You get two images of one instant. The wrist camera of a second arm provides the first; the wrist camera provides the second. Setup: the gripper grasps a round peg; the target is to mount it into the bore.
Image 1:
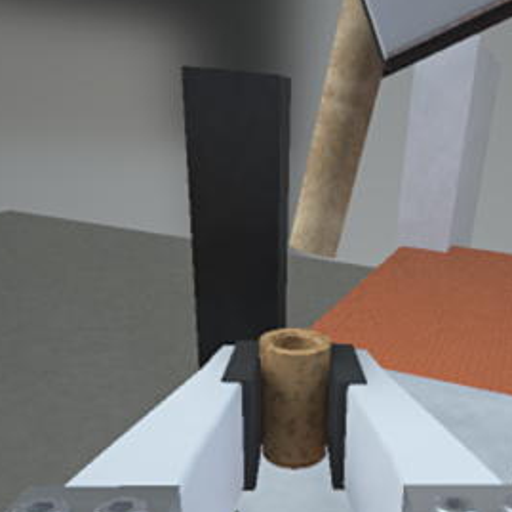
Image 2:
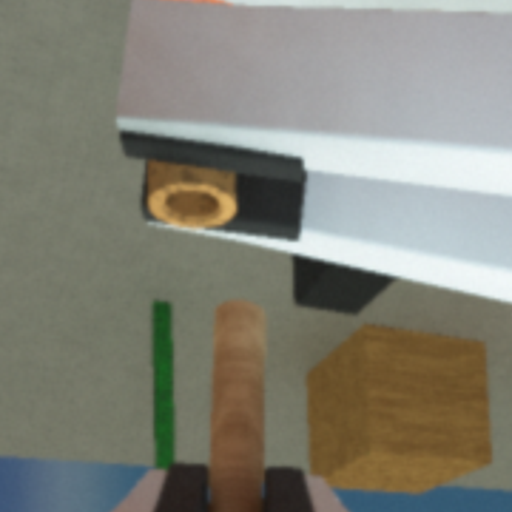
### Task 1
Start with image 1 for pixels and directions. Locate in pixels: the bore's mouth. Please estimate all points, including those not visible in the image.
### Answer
x=295, y=341

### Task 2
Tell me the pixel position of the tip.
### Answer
x=312, y=249

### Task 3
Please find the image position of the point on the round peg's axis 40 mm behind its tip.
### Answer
x=366, y=26

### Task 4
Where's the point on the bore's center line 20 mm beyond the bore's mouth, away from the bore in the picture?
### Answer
x=296, y=256

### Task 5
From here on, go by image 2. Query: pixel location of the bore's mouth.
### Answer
x=192, y=207

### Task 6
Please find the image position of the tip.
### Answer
x=240, y=315

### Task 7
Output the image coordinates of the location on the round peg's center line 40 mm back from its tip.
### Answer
x=235, y=509

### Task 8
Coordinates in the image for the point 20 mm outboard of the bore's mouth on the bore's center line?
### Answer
x=195, y=305

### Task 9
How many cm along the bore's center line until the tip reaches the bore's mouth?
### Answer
2.35 cm

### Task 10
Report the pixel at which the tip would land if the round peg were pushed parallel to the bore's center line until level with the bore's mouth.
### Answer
x=236, y=198

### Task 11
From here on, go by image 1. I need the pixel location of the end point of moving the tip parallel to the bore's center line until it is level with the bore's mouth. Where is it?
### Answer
x=310, y=355

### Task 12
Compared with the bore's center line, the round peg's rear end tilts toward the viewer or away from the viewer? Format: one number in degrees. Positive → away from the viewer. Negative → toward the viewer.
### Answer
2

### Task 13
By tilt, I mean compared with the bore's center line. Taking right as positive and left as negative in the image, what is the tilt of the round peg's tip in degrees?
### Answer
-12°

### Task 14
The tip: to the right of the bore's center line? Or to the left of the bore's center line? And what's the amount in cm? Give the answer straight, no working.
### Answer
right, 0.35 cm

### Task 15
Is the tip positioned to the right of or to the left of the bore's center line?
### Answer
right

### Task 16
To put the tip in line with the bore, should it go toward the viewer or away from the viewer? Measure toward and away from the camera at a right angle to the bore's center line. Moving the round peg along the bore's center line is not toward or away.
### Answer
away
